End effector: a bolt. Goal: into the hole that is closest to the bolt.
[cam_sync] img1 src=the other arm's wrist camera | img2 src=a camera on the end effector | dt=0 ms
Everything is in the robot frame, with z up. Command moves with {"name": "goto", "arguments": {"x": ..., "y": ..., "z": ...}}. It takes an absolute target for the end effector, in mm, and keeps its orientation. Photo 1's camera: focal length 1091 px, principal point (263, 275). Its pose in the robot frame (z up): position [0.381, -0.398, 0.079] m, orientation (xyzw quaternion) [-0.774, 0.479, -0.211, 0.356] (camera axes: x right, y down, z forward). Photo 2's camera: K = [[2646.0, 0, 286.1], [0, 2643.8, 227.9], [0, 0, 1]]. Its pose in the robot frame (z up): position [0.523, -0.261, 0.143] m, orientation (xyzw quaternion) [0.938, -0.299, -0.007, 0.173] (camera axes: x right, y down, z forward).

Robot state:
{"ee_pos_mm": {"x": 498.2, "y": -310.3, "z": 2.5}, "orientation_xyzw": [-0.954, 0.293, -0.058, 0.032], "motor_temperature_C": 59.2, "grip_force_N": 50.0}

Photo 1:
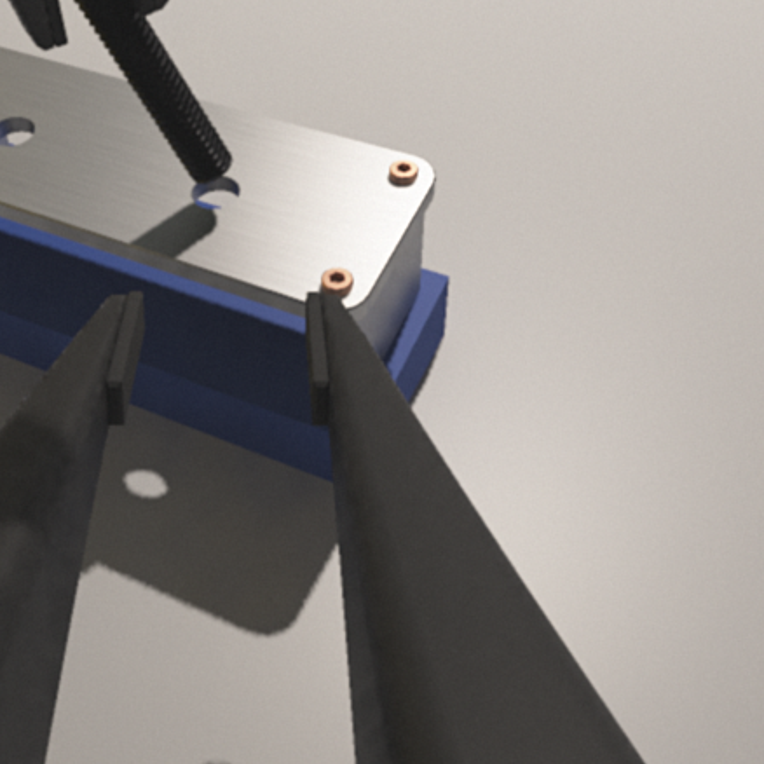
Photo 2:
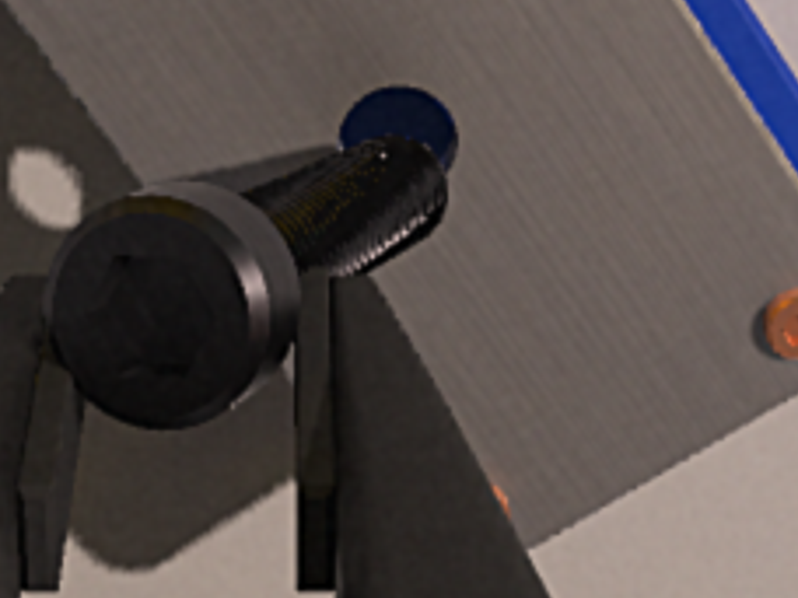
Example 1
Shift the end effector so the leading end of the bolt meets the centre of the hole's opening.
{"name": "goto", "arguments": {"x": 499.9, "y": -309.6, "z": -3.6}}
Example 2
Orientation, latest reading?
[-0.954, 0.293, -0.058, 0.032]
